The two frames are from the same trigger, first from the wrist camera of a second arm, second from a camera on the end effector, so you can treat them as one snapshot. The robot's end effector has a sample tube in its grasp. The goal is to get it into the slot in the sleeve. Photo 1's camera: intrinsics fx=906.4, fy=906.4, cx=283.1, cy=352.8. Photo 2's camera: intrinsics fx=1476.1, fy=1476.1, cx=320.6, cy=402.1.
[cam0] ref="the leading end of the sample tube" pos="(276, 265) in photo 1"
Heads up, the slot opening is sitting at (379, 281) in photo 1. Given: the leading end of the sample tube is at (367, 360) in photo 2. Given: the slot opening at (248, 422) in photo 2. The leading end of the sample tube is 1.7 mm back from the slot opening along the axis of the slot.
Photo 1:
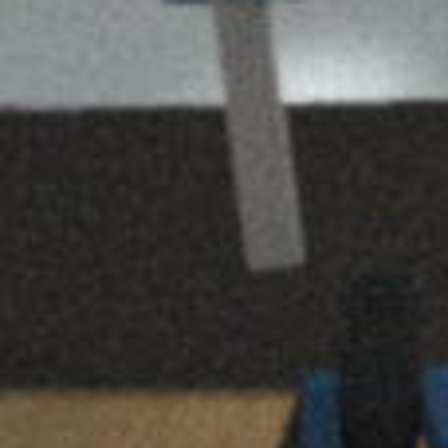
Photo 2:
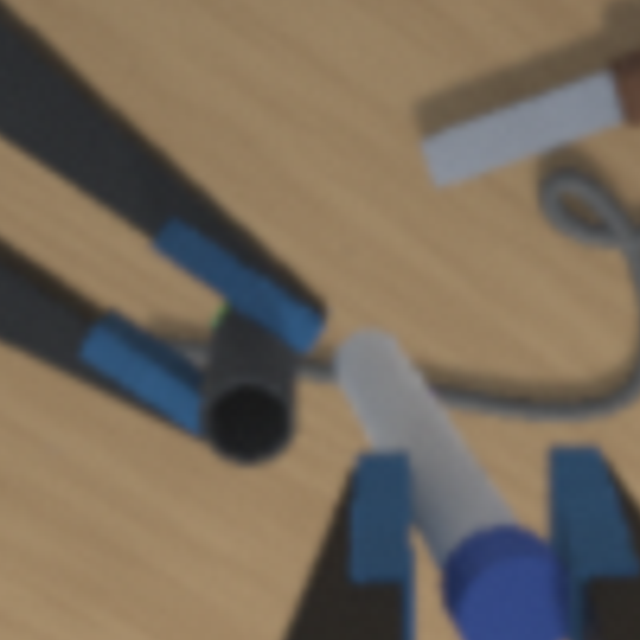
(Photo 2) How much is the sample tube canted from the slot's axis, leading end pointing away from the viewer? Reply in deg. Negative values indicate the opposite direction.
1

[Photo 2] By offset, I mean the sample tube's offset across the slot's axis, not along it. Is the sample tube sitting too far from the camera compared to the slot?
No

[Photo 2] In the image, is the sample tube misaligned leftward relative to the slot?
No

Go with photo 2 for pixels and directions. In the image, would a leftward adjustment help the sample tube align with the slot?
Yes

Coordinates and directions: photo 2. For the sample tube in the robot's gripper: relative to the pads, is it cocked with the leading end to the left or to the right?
Left

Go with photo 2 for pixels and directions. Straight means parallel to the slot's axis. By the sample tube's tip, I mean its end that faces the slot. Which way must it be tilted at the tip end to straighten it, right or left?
right
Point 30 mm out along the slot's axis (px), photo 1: (378, 110)
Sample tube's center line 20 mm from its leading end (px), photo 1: (261, 159)
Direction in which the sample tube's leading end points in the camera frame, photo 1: [0.13, 0.98, 0.17]
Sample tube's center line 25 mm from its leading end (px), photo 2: (404, 422)
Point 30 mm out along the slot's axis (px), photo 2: (242, 510)
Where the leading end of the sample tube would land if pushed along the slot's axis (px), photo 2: (366, 356)
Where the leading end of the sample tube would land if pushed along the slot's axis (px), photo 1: (276, 274)
